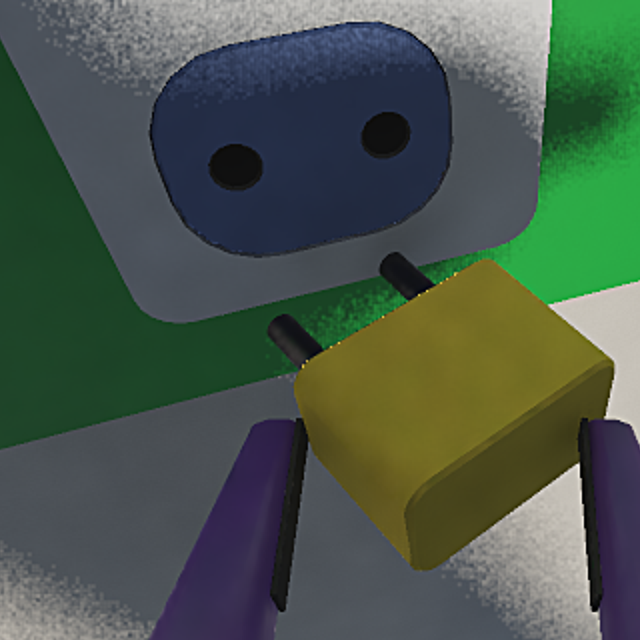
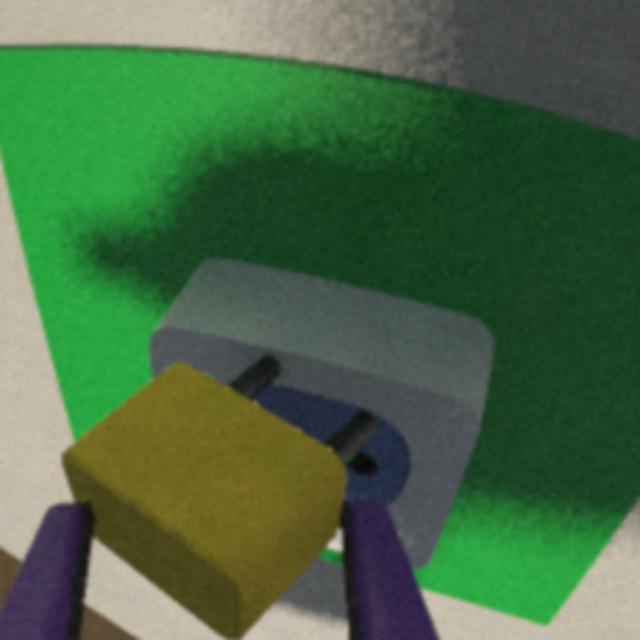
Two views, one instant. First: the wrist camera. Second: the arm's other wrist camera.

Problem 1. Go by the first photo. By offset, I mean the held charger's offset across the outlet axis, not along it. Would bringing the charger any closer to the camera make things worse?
No
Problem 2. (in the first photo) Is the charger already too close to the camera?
No
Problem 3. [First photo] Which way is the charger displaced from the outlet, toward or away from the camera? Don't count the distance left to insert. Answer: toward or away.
away
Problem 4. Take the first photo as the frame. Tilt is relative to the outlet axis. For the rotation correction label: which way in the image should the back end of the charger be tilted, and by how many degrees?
Left, 20°
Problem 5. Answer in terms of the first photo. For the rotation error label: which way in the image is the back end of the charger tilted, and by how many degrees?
Right, 20°
